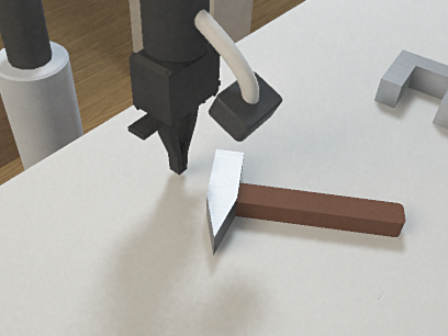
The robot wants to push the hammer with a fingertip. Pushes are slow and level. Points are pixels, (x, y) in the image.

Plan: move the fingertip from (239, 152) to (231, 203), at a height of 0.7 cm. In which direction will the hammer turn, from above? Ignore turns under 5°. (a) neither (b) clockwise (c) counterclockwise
a
